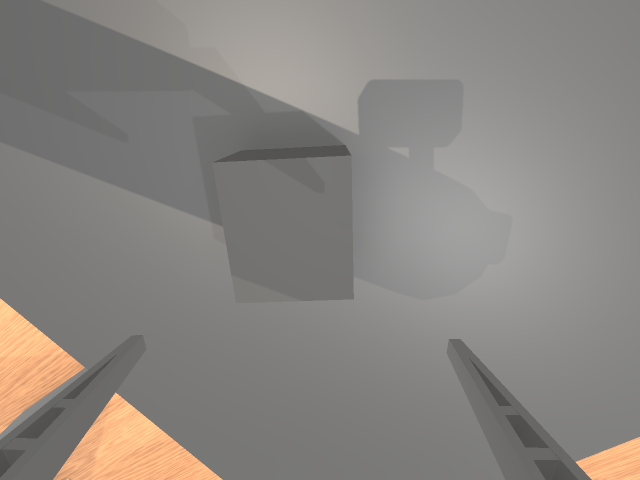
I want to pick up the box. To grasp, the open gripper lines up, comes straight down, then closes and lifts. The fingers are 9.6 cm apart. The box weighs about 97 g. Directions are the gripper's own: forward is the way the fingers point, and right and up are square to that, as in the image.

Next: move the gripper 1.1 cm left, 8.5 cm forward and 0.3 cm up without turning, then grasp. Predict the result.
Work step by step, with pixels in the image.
Open fingertips: (204, 237) and (376, 238)
Their height above the table: 6.5 cm
Way in: clear.
Between the pads: nothing. They close 0.3 cm short of it.
Answer: The fingers miss it, and close on air.
